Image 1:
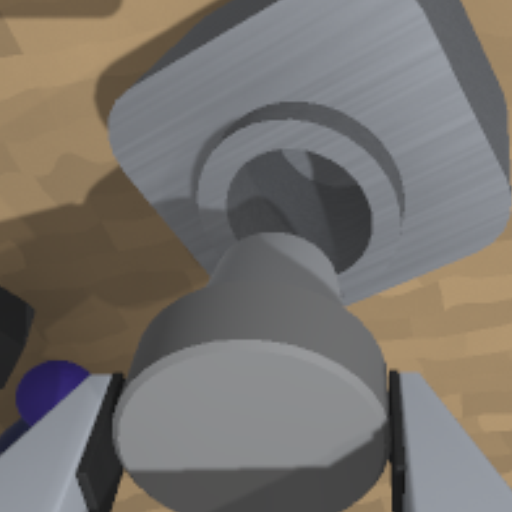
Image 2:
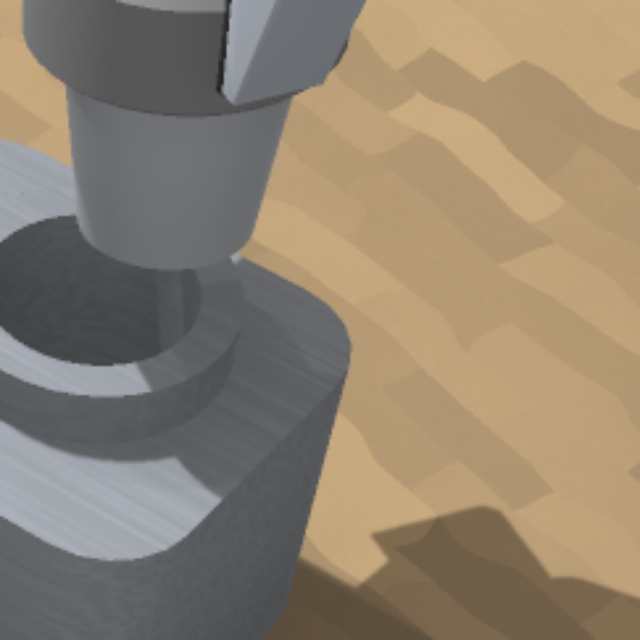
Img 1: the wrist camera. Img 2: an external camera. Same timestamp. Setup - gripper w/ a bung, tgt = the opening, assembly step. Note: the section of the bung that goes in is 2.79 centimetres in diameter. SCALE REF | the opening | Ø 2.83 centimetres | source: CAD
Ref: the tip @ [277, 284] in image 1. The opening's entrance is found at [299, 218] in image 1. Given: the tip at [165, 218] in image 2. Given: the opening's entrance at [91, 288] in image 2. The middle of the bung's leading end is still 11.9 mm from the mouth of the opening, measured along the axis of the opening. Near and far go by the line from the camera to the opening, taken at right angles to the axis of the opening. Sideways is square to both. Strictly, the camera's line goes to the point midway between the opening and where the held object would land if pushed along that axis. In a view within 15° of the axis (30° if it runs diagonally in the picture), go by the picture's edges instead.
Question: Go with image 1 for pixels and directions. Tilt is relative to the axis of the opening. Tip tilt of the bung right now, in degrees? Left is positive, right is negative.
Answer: +7.5°
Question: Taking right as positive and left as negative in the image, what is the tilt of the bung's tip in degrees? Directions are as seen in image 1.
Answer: -7.5°
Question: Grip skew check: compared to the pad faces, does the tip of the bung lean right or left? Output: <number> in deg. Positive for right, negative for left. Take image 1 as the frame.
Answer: 0.0
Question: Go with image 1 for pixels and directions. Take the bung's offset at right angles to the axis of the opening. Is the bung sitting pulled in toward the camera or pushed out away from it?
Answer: Pushed out away from the camera, 8 mm.
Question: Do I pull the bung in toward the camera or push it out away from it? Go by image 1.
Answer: Pull it in toward the camera, 8 mm.
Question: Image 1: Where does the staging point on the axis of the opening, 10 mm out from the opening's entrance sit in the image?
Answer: [289, 244]
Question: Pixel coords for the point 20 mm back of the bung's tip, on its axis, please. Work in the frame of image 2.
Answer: [178, 83]
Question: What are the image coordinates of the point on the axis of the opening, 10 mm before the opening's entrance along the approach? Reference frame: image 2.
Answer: [101, 231]
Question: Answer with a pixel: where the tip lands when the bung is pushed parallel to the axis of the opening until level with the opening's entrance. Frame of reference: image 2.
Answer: [152, 287]
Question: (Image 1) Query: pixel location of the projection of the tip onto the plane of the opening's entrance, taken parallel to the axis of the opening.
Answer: [290, 251]
